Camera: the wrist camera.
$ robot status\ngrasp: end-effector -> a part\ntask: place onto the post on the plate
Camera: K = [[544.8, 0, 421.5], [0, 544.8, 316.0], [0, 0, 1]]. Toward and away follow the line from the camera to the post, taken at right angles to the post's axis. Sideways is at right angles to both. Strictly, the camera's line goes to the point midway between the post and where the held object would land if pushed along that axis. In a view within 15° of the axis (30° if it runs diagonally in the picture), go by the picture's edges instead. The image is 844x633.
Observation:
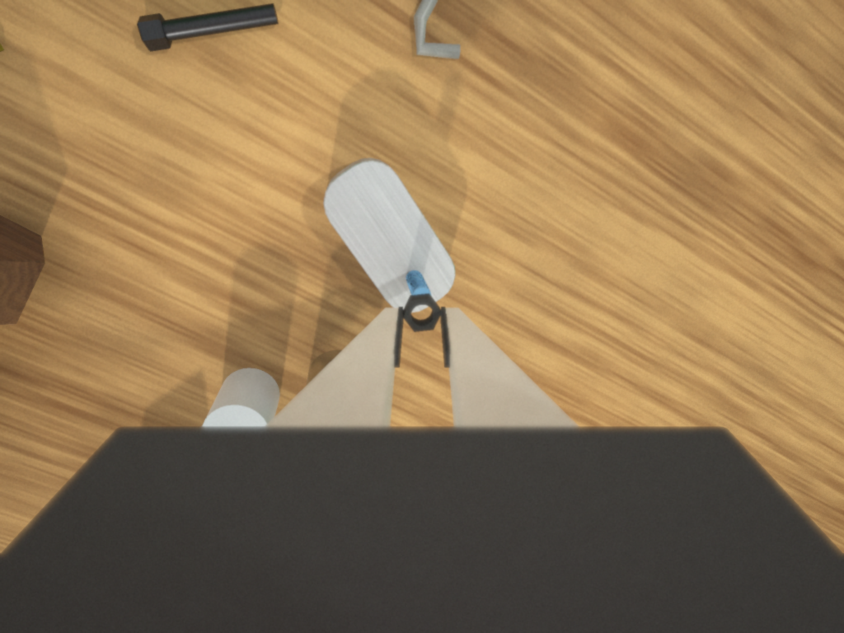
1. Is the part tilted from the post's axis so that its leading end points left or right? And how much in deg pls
Right, 3 degrees
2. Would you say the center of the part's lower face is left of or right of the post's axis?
Left
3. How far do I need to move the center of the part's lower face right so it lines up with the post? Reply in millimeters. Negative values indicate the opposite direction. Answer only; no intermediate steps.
1.8
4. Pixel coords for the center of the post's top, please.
(421, 296)
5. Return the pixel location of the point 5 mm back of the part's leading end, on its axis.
(422, 315)
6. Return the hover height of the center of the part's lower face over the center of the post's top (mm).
9.8 mm
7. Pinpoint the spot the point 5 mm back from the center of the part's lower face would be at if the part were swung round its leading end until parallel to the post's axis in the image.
(423, 314)
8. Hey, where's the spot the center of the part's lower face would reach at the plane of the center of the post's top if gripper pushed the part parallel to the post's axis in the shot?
(417, 299)
